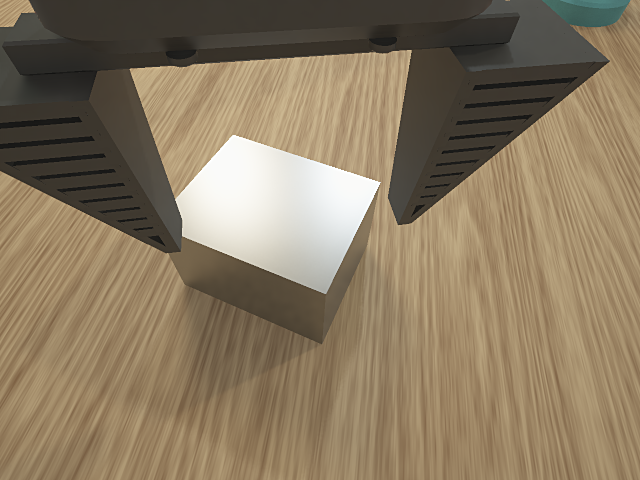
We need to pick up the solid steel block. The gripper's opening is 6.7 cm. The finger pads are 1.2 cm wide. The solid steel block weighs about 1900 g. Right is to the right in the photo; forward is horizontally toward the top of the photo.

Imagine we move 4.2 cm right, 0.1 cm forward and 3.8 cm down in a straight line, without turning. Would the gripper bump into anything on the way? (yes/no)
yes
